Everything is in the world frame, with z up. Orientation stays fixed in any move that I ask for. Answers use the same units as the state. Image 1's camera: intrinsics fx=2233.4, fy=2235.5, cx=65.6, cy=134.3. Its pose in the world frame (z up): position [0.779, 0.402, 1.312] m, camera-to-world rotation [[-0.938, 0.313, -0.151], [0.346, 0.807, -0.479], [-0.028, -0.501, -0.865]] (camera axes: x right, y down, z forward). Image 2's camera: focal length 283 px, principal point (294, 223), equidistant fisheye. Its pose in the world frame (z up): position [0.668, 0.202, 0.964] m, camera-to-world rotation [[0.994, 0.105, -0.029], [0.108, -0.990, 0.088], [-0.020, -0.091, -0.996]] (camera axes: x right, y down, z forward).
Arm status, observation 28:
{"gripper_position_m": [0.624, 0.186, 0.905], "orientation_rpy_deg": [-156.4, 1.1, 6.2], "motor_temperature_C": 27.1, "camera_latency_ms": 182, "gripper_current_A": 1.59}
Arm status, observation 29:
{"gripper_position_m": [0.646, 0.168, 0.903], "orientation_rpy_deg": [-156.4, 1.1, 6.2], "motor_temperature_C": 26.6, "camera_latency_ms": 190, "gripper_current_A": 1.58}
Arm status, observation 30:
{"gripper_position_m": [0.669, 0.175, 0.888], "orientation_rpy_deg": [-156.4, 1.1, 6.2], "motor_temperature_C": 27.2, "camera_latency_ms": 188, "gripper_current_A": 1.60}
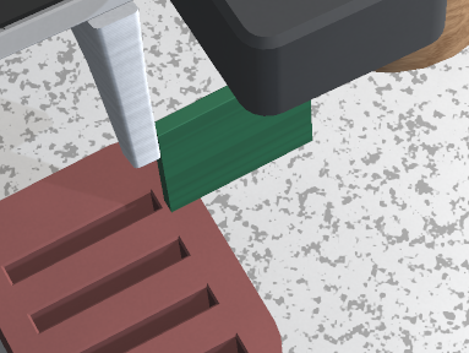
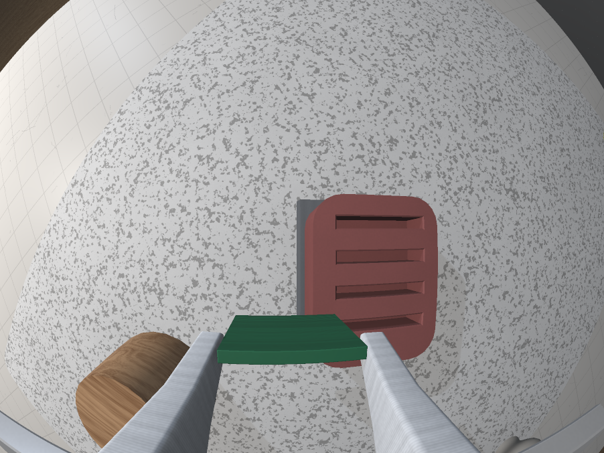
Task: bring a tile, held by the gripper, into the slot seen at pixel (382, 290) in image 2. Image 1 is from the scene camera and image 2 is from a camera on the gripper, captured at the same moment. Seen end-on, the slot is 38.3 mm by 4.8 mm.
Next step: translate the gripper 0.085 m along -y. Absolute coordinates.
[0.669, 0.090, 0.888]
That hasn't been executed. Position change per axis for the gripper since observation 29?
[0.023, 0.007, -0.015]
